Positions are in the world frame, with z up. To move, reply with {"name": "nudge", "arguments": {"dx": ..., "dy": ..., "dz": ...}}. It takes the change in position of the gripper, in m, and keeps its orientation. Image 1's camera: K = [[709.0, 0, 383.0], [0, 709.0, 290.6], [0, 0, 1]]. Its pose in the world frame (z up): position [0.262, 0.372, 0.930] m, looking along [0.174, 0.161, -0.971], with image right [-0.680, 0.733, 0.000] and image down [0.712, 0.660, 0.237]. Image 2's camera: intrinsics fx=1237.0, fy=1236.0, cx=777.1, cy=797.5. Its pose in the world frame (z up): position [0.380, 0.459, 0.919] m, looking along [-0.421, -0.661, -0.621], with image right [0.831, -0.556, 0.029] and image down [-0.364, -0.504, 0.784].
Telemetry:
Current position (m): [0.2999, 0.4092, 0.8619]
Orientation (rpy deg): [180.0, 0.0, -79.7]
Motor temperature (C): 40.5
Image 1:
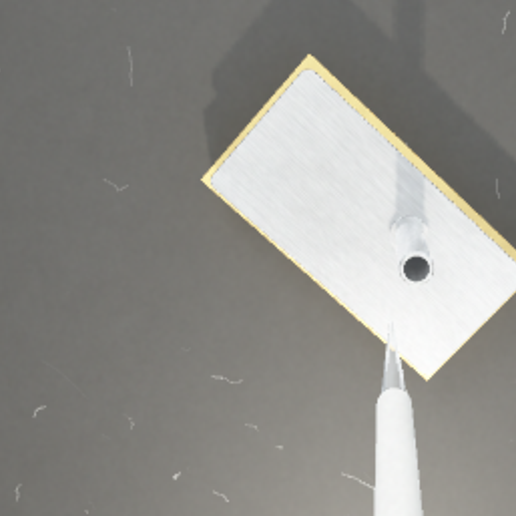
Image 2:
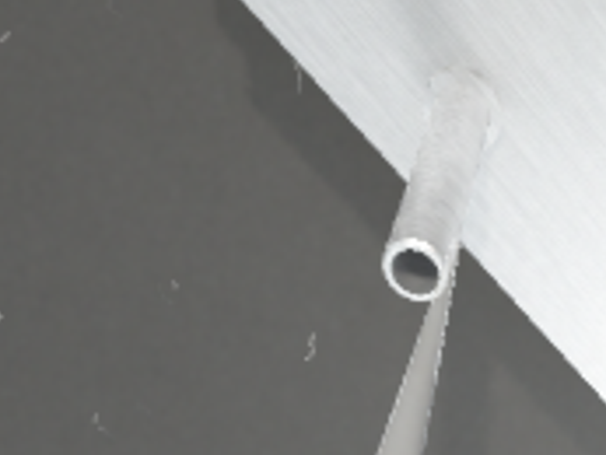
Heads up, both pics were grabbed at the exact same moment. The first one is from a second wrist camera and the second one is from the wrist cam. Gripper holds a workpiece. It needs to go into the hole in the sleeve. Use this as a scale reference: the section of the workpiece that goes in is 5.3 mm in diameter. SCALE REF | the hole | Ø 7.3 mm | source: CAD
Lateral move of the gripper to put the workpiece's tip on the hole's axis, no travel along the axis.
{"name": "nudge", "arguments": {"dx": -0.0137, "dy": -0.0031, "dz": 0.0000}}
